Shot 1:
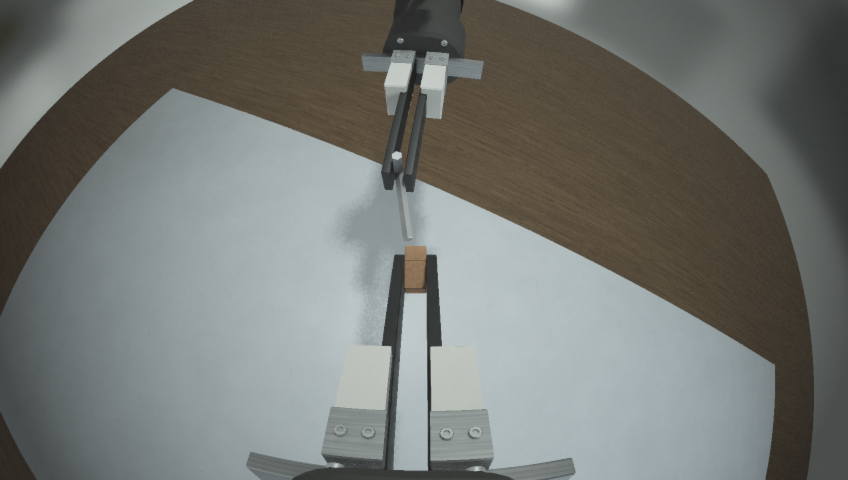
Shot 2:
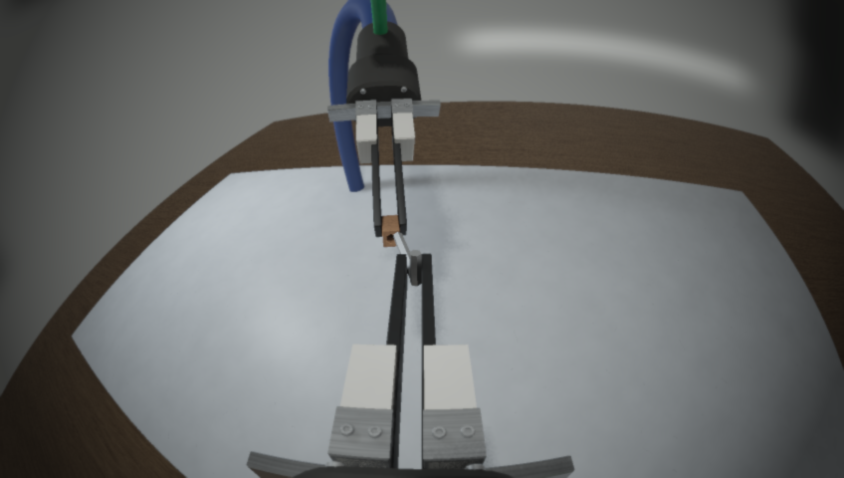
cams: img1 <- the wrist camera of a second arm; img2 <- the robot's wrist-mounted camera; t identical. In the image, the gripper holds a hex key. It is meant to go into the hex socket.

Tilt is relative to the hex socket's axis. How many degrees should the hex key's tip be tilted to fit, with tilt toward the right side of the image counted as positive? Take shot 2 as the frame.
8°

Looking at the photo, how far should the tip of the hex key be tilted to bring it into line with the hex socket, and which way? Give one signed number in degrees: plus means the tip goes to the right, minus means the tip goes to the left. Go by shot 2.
8°

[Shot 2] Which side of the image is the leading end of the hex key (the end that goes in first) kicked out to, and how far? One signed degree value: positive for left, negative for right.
8°

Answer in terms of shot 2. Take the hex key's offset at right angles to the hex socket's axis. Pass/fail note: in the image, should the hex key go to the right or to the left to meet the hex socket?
To the left

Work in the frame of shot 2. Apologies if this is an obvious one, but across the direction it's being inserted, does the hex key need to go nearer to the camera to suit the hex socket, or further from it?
further

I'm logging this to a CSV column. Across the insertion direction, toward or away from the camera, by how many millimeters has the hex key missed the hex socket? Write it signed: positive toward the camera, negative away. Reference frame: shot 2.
4

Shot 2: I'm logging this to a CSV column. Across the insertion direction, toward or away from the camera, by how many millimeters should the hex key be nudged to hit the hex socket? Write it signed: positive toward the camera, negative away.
-4
